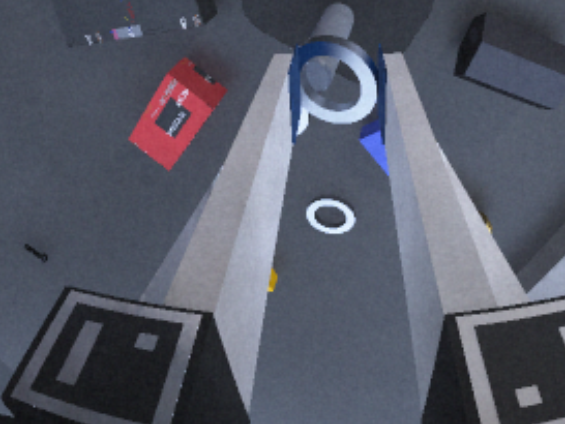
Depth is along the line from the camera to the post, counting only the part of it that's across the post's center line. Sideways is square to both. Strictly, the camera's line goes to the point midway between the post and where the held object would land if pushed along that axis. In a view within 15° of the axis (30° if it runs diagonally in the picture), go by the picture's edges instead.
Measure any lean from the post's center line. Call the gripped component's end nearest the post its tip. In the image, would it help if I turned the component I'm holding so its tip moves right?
No
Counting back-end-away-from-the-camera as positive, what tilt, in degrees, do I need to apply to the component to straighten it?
-9 degrees
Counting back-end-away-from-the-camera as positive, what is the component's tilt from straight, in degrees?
9 degrees
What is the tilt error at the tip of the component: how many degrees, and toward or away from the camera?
9° toward the camera
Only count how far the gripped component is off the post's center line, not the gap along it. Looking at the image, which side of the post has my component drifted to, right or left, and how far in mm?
Right, 6.3 mm
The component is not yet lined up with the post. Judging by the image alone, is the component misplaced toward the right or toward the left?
Toward the right
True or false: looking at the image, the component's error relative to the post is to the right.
True
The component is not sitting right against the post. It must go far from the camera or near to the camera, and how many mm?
Far from the camera, by 4.7 mm.
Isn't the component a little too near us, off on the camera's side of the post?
Yes
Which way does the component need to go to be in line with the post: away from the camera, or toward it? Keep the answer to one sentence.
It needs to go away from the camera.
